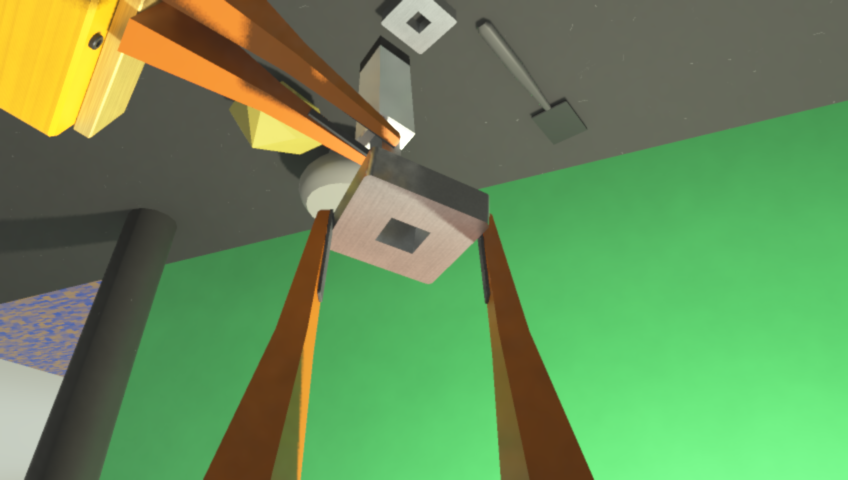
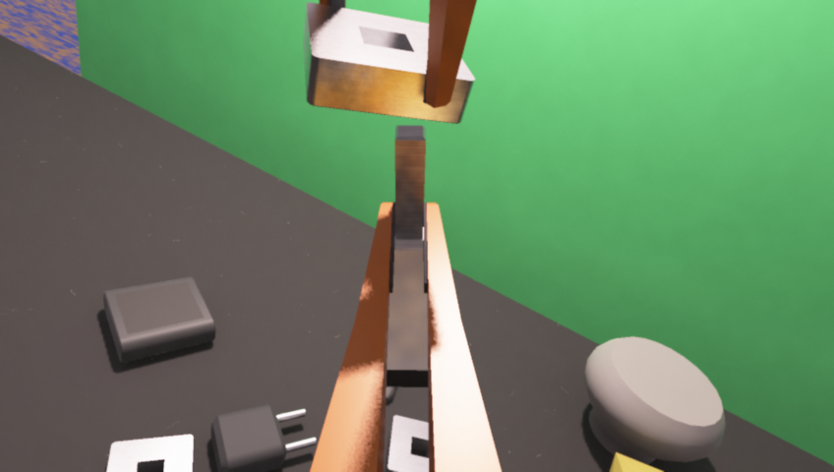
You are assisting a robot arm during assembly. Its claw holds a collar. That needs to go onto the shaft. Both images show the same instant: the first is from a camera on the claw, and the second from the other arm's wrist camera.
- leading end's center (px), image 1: [406, 207]
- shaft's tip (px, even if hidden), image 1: [384, 196]
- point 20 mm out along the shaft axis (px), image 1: [384, 240]
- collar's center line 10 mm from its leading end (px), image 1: [402, 234]
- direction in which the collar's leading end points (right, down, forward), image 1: [0.10, -0.79, 0.60]
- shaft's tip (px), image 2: [410, 130]
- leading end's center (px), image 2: [377, 81]
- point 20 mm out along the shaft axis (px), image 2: [411, 52]
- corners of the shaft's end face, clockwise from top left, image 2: [398, 125], [423, 125], [423, 136], [397, 136]
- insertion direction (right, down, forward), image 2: [-0.02, 0.79, 0.61]
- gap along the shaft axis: 12 mm
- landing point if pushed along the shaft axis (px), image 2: [378, 127]
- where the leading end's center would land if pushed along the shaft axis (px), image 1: [405, 182]

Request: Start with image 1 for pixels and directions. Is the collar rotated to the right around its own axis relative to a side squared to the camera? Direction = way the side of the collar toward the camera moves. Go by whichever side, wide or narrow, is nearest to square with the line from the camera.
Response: yes

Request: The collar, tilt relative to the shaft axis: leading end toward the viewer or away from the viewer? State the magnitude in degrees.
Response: toward, 9°

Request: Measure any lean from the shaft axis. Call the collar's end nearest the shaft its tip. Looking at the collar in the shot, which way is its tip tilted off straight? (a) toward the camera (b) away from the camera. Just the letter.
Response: a

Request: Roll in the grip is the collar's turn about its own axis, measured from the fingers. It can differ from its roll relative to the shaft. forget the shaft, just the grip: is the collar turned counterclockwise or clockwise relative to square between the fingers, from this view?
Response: clockwise

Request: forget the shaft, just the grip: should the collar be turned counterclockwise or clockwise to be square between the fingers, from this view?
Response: counterclockwise

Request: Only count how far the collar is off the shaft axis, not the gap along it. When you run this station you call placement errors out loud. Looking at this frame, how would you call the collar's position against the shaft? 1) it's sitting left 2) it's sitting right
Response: 2

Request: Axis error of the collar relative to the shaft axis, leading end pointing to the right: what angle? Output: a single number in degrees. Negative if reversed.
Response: +8

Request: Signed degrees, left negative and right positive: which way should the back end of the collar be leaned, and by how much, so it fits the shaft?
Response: +8°

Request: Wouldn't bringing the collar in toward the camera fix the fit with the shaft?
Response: No

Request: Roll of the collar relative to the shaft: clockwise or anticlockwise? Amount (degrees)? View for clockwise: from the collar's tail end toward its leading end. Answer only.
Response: anticlockwise, 11°

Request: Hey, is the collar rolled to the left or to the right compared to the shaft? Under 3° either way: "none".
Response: left
